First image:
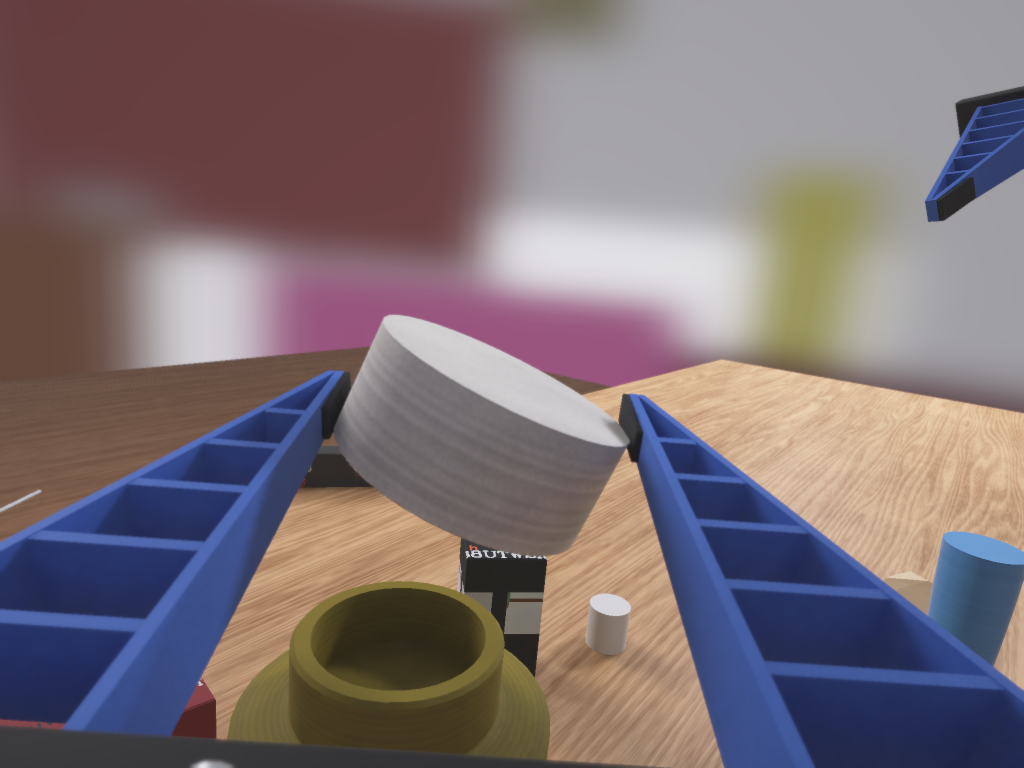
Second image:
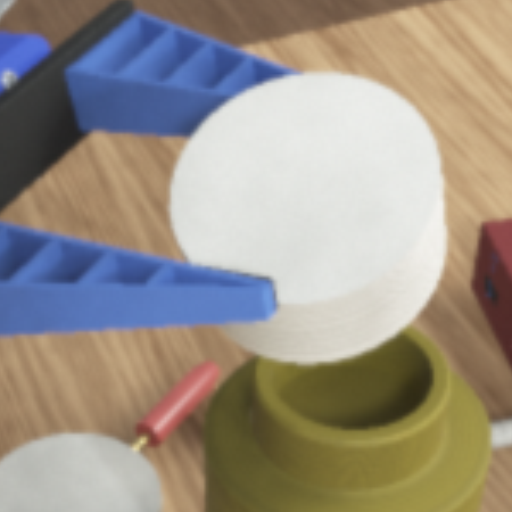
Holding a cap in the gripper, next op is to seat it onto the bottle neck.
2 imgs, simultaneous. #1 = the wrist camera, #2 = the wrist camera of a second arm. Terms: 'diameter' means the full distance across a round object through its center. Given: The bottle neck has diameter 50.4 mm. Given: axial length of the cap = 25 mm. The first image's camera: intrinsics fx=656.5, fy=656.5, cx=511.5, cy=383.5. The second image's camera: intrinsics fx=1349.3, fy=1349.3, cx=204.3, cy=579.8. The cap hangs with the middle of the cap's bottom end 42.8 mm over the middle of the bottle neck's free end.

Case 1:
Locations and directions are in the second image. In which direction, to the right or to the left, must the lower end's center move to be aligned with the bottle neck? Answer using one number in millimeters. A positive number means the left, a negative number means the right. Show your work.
Lower end at (317, 251), bottle neck at (351, 372)
Gap along the axis ≈ 42.8 mm
Pushed straight on, it lands at (310, 391)
Its miss has a component of 40.0 px to the left
Scale that way ≈ 3.99 px/mm
Offset = 40.0 / 3.99 = 10.0 mm
Answer: -10.0
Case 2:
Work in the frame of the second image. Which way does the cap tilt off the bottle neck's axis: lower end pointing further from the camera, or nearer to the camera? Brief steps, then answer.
If it were straight, the cap would be seen about 53° from end-on
It's seen about 34° from end-on
Its tail end leans 53 - 34 = 19° nearer to the camera, so its lower end points further from the camera
Answer: Further
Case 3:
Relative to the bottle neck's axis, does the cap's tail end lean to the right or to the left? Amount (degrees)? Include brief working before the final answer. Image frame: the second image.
Lower end at (317, 251)
20 mm back along its center line: (305, 198)
If it were straight, that would be at (321, 175)
The difference has a component of 14.1 px to the left
At about 4.7 px/mm, that's 14.1 / 4.7 = 3.0 mm
Its tail end leans asin(3.0 / 20) = 9° that way, so its lower end points to the right
Answer: Left, 9 degrees
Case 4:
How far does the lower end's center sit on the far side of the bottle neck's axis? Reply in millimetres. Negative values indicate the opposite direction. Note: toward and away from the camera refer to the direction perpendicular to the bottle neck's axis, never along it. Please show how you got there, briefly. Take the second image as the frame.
The second image: lower end at (317, 251), bottle neck at (351, 372)
The first image: lower end at (458, 476), bottle neck at (400, 632)
Let g be the gap along the axis, d the offset away from the second image's camera, and s the offset to the right in the second image
s ≈ -10.0 mm
In the second image it looks 26.3 mm out along the axis: 0.74 g + 0.67 d + 0.01 s = 26.3
In the first image it looks 10.6 mm across the axis (right is positive): -0.95 d - 0.3 s = 10.6
Solving: g = 42.9 mm, d = -8.0 mm
Answer: -8.0
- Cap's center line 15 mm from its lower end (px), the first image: (488, 416)
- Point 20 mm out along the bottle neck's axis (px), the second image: (356, 310)
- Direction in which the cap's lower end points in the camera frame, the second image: [0.20, 0.34, 0.92]
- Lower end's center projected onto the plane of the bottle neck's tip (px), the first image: (445, 650)
